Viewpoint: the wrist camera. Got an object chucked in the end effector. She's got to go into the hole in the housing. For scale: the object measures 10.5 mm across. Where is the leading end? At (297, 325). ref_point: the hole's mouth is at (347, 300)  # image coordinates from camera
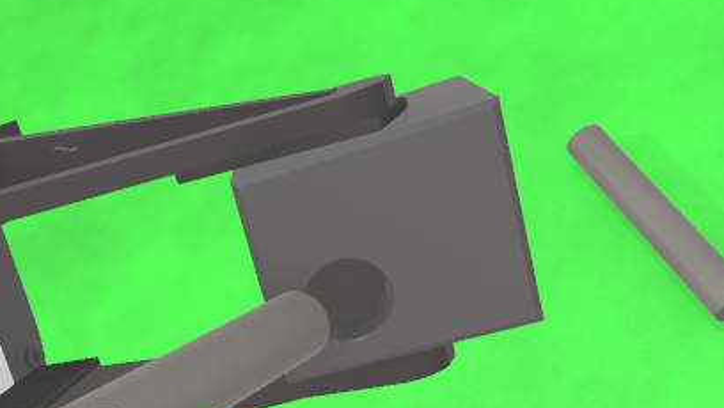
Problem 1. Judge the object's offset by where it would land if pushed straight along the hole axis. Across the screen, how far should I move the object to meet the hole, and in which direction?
7.6 mm to the right

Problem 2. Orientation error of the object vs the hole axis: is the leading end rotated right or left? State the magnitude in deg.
right, 27.4°

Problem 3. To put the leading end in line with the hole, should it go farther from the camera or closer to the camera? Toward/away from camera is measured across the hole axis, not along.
closer

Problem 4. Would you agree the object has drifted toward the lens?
No

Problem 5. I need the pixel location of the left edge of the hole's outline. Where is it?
(305, 306)

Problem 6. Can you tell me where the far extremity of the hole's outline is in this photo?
(350, 340)

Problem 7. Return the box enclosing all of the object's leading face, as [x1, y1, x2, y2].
[266, 291, 329, 358]

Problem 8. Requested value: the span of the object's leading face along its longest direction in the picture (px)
69 px

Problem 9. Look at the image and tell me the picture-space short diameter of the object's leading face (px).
61 px

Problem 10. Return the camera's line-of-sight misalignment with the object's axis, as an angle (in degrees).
31.7°

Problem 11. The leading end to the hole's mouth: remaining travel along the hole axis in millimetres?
3.0 mm

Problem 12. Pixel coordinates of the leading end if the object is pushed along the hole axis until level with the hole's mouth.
(297, 319)

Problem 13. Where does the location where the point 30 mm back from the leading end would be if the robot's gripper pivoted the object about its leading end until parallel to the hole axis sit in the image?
(298, 395)

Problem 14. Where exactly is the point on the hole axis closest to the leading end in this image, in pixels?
(348, 306)
